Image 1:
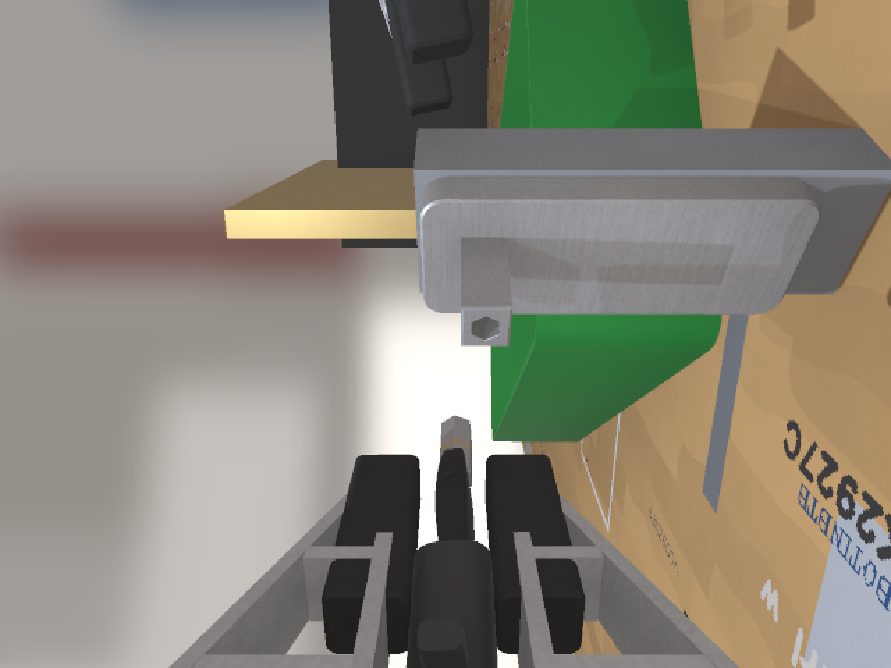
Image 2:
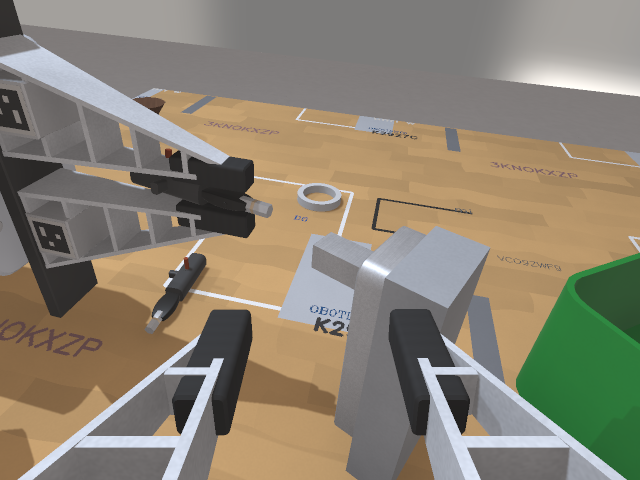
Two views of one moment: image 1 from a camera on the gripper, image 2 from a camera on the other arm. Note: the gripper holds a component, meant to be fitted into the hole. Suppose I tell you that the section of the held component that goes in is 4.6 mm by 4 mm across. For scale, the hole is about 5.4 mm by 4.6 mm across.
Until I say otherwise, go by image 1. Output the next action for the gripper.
Swing the component's rear end 12 degrees to the far side, pivoting on its tip. Roll it 7 degrees clockwise, as seen from its rear end. Shift the component 4.8 mm right. Then slide it straight in.

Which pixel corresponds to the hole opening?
(485,328)

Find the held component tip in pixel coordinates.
(456,427)

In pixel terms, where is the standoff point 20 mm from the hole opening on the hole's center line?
(490,426)

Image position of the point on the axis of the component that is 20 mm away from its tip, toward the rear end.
(454,540)

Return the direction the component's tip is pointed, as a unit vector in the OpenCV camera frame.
[0.02, -0.54, 0.84]

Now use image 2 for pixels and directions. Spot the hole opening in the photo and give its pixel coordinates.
(320,249)

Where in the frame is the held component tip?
(269,211)

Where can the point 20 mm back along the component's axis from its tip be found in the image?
(216,194)

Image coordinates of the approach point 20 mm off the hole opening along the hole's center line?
(269,224)

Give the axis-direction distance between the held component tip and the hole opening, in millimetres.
20.1 mm

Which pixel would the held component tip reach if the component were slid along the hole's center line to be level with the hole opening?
(321,235)

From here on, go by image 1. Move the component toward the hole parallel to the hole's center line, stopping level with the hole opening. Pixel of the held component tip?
(456,328)
